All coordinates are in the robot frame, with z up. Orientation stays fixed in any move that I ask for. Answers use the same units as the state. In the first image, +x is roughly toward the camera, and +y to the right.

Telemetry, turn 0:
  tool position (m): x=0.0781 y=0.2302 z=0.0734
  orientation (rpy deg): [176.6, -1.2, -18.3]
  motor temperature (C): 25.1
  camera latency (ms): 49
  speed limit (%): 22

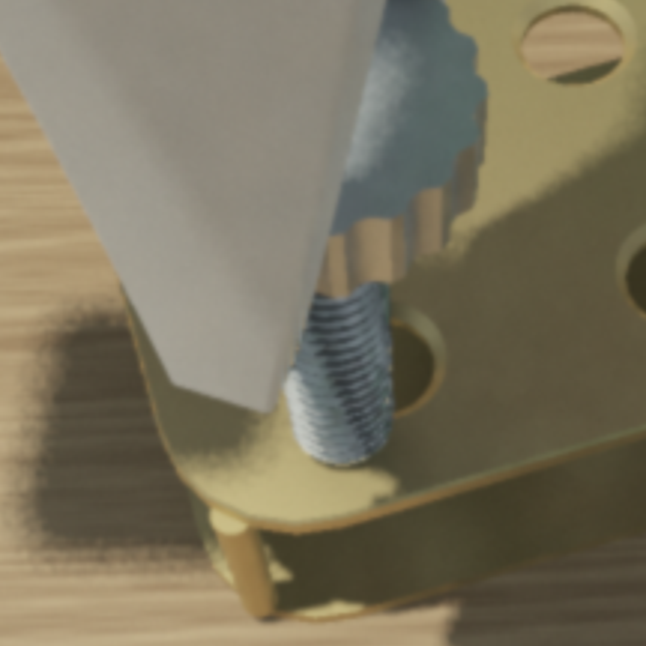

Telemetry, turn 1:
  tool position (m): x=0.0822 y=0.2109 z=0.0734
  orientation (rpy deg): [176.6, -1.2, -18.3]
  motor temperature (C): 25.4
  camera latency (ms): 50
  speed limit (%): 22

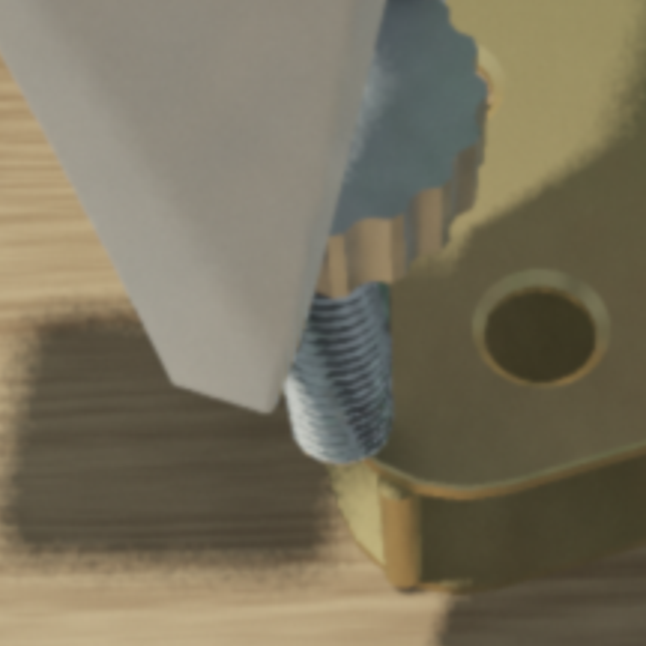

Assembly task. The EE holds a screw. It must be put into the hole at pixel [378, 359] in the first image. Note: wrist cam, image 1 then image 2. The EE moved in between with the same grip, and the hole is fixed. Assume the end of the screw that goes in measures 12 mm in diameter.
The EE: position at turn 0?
x=0.0781 y=0.2302 z=0.0734
